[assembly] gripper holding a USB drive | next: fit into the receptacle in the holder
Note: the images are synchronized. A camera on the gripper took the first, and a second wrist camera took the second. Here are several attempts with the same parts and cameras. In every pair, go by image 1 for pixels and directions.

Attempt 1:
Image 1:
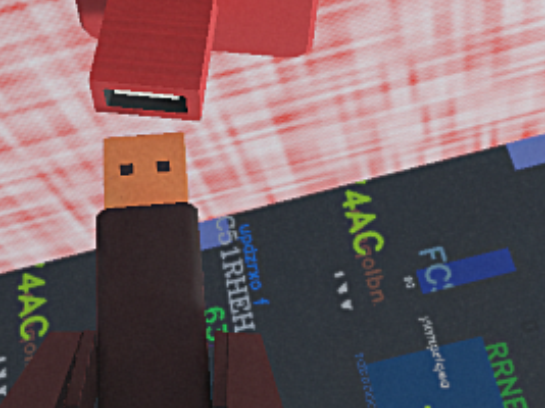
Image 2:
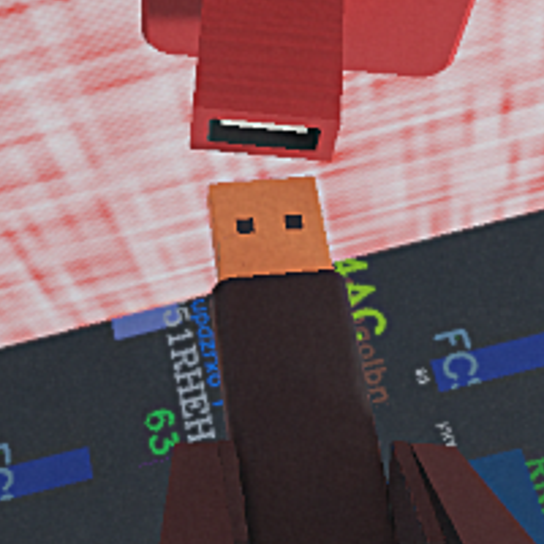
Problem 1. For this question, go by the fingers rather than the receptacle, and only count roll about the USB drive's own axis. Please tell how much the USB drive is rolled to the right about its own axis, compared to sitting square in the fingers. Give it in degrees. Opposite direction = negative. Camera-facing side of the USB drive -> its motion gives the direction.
0

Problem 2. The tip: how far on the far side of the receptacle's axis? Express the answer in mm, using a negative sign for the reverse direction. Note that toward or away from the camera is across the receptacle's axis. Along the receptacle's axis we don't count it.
4.2
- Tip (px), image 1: [144, 141]

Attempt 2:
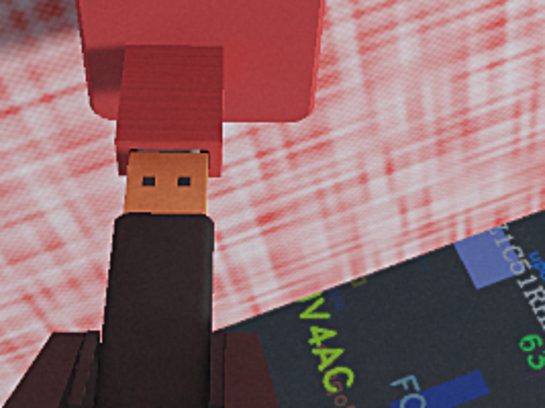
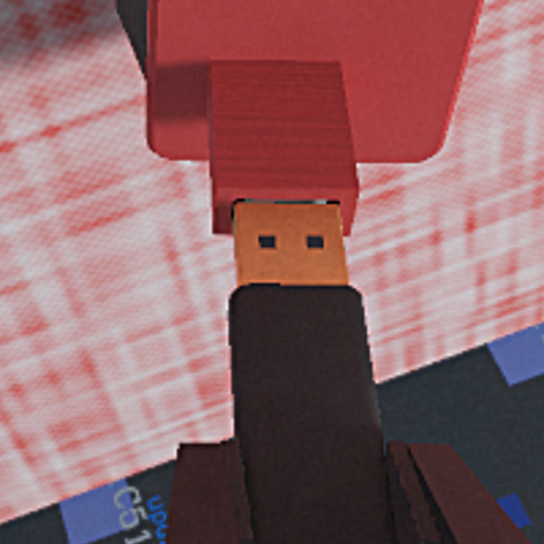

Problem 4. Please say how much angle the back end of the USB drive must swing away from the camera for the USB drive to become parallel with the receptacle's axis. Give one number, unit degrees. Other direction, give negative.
0

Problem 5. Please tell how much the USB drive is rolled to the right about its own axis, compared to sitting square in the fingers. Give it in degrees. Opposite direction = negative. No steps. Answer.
0

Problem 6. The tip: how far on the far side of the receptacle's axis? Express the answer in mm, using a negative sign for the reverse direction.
0.0
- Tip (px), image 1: [169, 160]

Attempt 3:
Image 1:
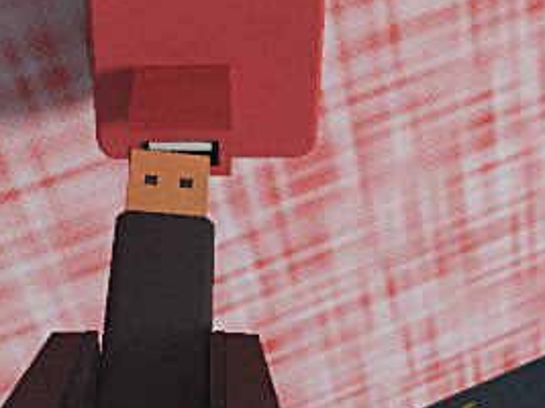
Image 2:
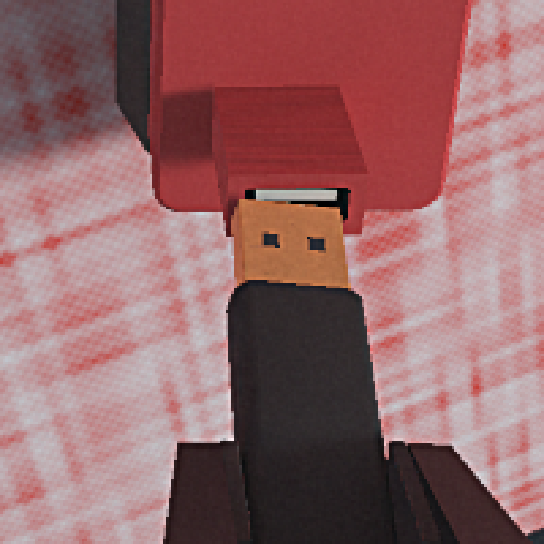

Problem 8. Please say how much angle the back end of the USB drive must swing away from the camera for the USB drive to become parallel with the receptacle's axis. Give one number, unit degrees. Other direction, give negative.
-17

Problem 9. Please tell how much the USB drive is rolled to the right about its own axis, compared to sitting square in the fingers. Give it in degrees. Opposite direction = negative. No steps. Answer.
8

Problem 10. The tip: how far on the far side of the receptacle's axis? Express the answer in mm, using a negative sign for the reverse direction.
-0.3
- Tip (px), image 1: [169, 160]

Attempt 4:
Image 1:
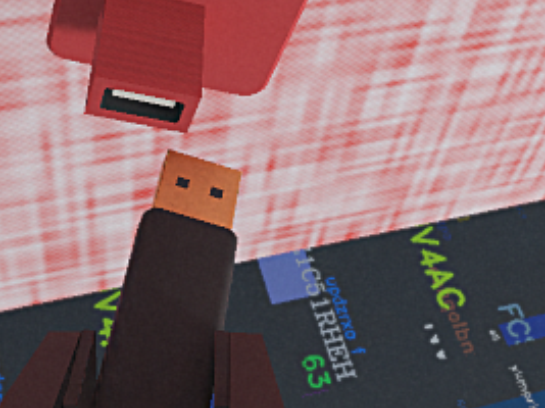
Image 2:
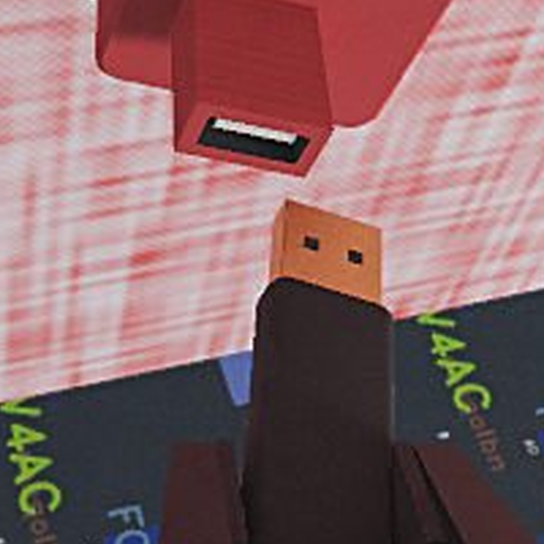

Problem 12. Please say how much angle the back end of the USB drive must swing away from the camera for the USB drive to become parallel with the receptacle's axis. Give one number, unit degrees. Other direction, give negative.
2

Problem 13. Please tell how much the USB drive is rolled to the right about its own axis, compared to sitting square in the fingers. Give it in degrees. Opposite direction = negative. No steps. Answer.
16

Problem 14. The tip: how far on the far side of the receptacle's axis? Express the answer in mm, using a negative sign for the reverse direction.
8.3
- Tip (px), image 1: [201, 167]

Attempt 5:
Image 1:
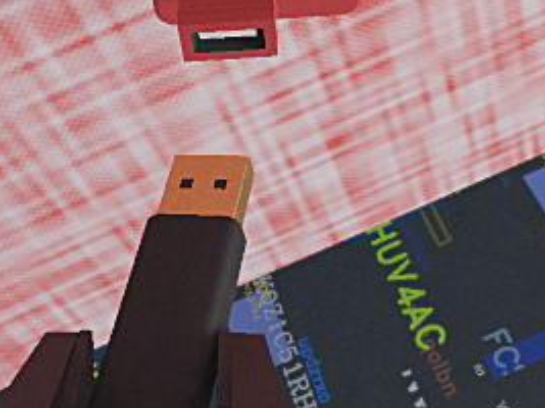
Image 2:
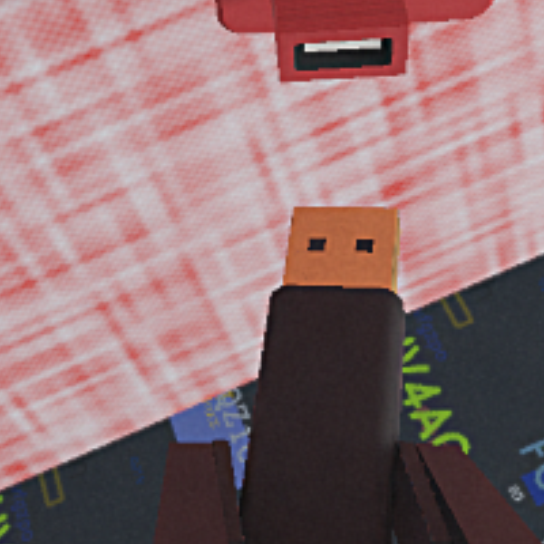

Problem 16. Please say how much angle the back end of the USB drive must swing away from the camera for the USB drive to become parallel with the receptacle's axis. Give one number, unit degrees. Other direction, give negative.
0

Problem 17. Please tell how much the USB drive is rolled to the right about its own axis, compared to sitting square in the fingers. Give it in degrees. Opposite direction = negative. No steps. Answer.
-14

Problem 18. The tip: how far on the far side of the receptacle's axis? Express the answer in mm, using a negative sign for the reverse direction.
3.2
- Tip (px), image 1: [215, 163]
